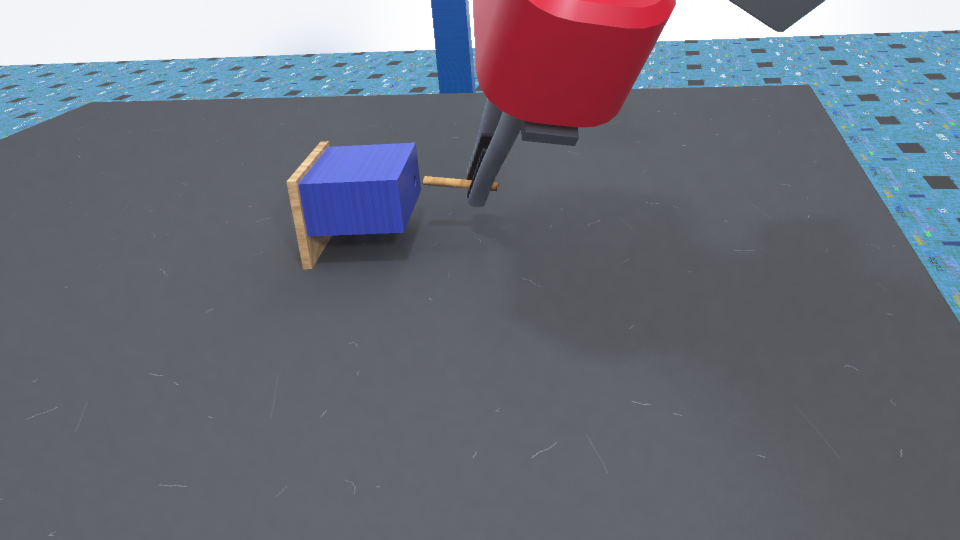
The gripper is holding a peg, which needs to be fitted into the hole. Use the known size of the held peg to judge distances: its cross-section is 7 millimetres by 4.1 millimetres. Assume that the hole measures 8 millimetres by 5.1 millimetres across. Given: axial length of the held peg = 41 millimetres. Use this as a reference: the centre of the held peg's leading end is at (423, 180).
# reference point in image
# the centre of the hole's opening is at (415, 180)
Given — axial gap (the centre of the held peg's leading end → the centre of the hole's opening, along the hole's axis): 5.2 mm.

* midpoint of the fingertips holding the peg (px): (475, 189)
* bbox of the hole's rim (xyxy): [413, 175, 416, 185]
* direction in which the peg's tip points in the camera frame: [-0.98, -0.10, 0.15]
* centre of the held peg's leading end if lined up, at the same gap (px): (424, 180)
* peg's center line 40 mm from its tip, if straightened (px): (496, 177)
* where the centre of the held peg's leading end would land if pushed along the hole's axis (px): (414, 180)
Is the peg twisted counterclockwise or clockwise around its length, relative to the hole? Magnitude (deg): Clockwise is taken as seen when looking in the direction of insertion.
Hard to tell from this view: somewhere between 16° clockwise and 21° counterclockwise. I'd look again from closer, or from another side.
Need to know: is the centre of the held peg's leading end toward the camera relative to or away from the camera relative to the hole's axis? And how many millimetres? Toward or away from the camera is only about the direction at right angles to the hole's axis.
Can't tell exactly from this view: probably between 7 mm toward and 6 mm away. A closer look or another angle would help.
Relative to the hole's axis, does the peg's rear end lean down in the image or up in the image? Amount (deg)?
down, 7°
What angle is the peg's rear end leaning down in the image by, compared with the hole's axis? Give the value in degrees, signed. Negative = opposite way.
7
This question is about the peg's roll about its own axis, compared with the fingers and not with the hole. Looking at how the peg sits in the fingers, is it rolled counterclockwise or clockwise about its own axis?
clockwise
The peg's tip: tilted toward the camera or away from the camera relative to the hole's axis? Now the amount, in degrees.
away, 4°
